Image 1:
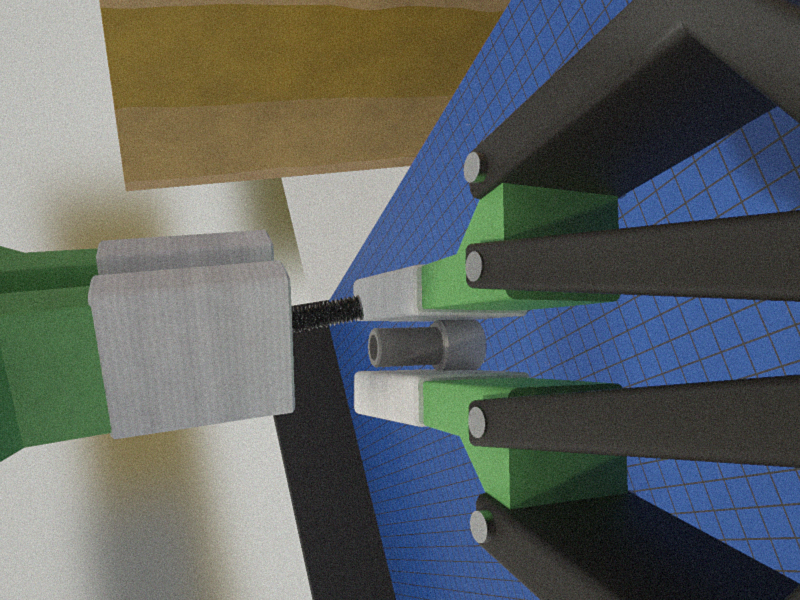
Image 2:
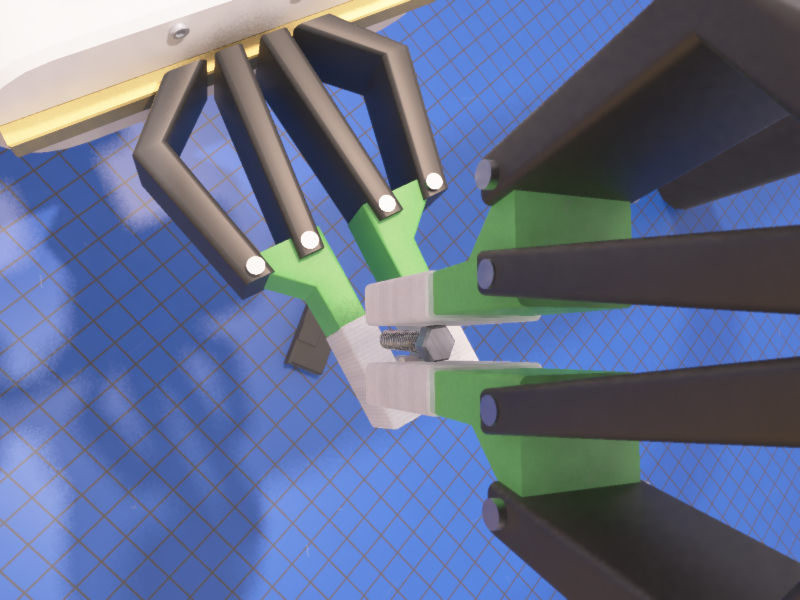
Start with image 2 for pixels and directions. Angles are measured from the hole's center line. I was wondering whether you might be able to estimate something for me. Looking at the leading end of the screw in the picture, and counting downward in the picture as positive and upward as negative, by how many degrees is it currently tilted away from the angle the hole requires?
-3°
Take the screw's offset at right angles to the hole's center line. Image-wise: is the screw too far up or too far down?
Too far up
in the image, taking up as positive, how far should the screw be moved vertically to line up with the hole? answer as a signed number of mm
-9.2 mm
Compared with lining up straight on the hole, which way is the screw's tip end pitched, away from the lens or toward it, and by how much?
Toward the lens, 13°
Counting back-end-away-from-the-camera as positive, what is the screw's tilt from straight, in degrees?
13 degrees
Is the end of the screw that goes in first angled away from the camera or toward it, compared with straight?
toward
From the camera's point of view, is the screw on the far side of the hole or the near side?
The near side
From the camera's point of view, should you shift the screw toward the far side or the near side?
The far side
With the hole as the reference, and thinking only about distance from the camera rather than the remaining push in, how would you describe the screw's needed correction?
Further from the camera
